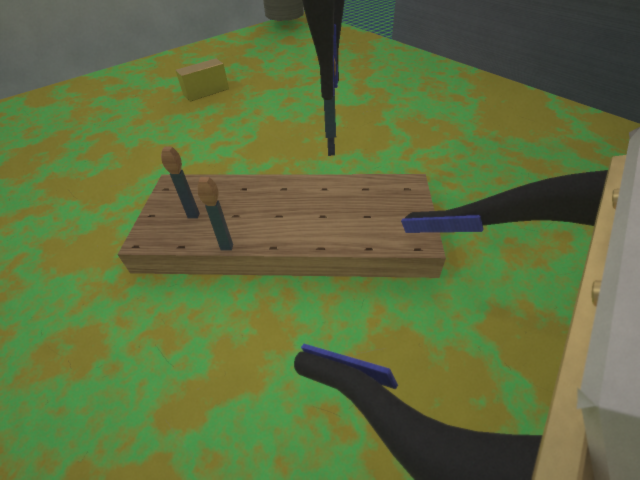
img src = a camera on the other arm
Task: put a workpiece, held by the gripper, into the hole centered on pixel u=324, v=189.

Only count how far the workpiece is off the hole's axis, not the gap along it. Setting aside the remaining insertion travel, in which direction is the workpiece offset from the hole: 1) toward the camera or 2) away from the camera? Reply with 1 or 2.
2
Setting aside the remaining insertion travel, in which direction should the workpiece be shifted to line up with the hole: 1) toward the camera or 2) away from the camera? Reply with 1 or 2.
1
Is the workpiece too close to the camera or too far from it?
Too far
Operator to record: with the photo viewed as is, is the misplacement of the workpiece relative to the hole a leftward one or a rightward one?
Rightward
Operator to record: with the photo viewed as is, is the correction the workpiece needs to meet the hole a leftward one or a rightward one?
Leftward
